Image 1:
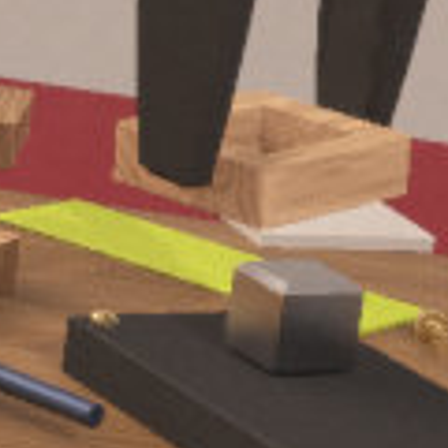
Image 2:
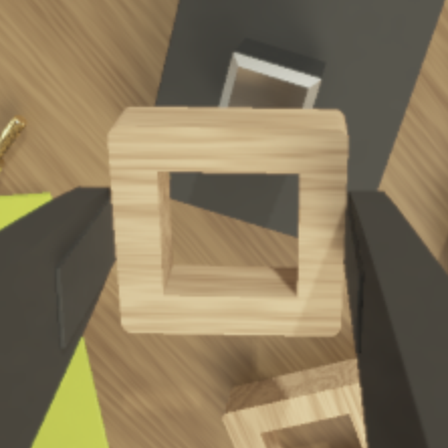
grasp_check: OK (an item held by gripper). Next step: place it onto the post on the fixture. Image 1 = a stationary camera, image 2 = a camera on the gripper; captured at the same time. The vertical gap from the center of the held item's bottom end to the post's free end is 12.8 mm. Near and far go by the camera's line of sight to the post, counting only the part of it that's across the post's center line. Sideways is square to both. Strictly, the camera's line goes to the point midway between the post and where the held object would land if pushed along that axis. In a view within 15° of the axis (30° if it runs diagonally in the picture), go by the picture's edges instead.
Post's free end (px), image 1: x=300, y=270
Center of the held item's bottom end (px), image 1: x=260, y=186
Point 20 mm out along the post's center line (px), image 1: x=314, y=176
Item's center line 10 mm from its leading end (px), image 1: x=263, y=140
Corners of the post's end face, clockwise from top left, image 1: x=248, y=260, x=312, y=259, x=353, y=280, x=288, y=282
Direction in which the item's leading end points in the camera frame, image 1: [-0.04, 0.95, 0.30]
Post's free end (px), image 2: x=264, y=110
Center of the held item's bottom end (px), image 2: x=234, y=209
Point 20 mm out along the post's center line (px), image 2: x=249, y=140
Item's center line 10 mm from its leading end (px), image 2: x=230, y=231
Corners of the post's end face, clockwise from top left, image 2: x=238, y=65, x=309, y=87, x=288, y=153, x=220, y=132
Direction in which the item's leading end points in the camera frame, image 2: [0.01, -0.35, 0.94]
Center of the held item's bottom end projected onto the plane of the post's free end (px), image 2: x=244, y=186
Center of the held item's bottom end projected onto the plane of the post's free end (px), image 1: x=252, y=245
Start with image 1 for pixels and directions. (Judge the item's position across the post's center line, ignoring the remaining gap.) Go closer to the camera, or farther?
Closer.
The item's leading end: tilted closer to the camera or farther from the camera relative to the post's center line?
Farther
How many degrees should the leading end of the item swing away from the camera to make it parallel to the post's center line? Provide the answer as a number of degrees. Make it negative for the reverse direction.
-3
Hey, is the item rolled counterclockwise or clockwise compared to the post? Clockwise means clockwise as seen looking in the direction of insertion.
Counterclockwise
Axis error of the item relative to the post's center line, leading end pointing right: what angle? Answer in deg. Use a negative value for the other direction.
+4
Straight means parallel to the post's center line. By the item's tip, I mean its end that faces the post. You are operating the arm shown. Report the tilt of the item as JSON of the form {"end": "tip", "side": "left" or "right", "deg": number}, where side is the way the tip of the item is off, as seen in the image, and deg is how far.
{"end": "tip", "side": "right", "deg": 4}
